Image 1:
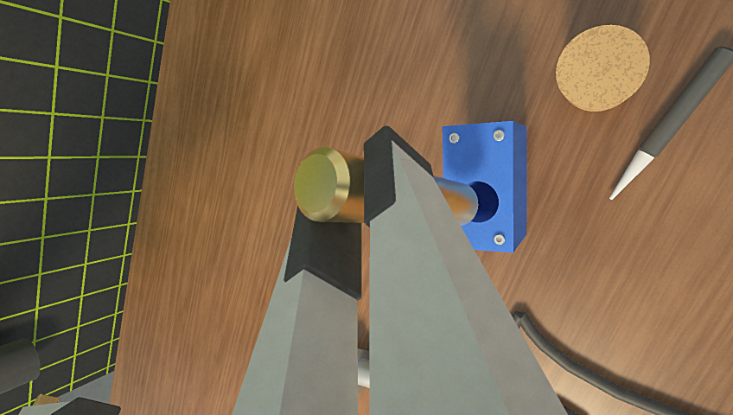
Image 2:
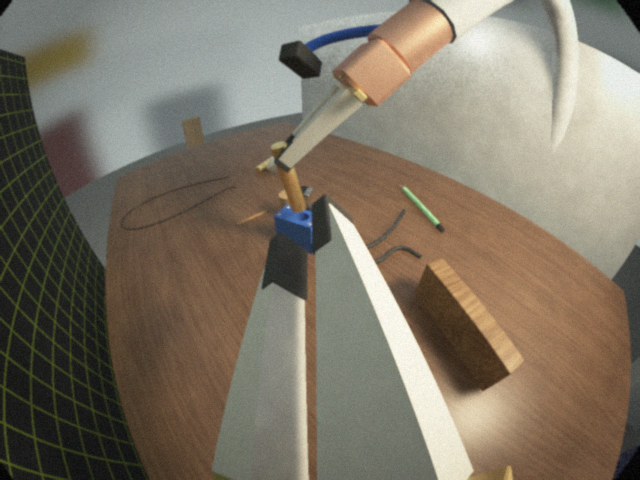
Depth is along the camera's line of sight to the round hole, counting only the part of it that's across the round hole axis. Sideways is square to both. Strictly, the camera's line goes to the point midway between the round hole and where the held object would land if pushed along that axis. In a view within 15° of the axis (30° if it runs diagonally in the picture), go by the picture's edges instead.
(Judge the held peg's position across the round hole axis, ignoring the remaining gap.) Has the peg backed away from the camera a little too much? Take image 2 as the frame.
No
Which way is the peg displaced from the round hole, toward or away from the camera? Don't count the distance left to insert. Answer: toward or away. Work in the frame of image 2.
toward
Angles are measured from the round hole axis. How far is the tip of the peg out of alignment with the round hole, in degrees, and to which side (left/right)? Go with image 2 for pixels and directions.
12.0 degrees, right
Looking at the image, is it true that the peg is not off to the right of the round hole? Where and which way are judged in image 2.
Yes
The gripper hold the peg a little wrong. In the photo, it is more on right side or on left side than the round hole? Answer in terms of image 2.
Left side
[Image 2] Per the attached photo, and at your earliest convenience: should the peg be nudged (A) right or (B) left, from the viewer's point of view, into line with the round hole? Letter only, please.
A
